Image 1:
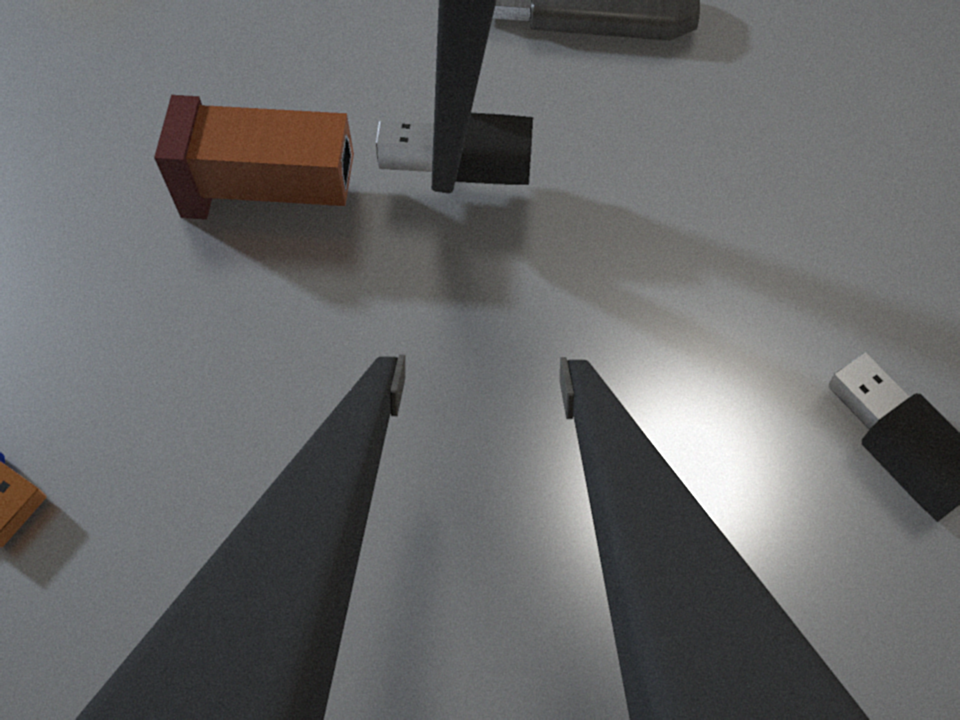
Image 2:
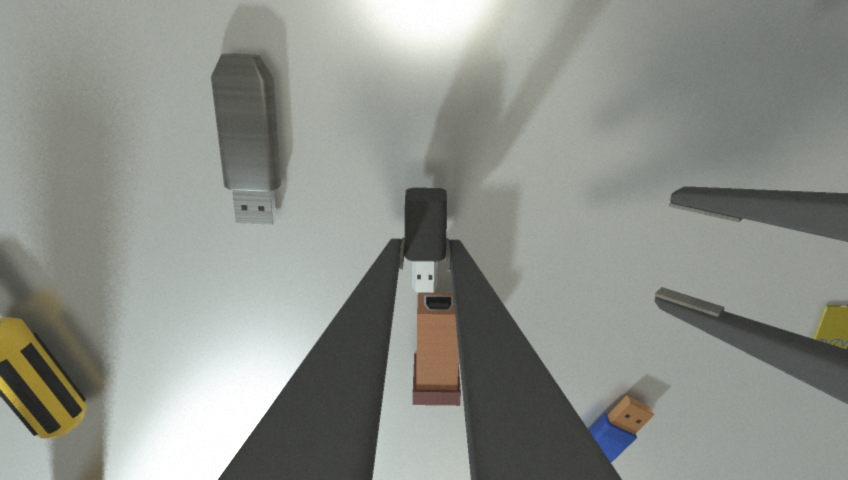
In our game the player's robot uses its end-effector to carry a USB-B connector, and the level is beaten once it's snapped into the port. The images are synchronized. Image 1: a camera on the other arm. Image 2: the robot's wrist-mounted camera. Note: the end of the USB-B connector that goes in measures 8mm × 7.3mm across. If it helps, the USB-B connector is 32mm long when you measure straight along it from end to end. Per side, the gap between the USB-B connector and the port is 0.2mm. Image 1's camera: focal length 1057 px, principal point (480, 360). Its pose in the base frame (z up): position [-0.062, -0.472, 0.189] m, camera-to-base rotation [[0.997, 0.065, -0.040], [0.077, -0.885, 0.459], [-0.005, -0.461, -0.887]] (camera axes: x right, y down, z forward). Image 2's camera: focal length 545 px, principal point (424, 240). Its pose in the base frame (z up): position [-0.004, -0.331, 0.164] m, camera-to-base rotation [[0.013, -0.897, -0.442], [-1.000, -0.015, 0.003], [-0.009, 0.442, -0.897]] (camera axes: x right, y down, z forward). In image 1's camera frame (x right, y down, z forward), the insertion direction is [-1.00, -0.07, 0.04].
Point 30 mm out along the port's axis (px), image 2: (441, 219)
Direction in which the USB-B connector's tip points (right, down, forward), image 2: [-0.01, 0.89, 0.45]
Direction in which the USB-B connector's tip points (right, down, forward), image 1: [-1.00, -0.06, 0.04]
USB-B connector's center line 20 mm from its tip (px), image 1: (474, 148)
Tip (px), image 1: (379, 142)
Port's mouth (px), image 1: (346, 160)
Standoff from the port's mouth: 6.4 mm
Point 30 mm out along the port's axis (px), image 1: (490, 168)
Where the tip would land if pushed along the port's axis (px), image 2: (424, 303)
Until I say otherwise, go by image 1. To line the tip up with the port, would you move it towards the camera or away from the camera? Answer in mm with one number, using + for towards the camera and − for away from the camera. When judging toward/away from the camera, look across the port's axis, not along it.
2.5
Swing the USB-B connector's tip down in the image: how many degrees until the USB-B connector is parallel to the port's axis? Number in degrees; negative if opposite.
0
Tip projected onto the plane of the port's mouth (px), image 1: (348, 141)
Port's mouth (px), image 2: (438, 302)
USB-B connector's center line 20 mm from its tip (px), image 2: (425, 230)
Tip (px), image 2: (424, 286)
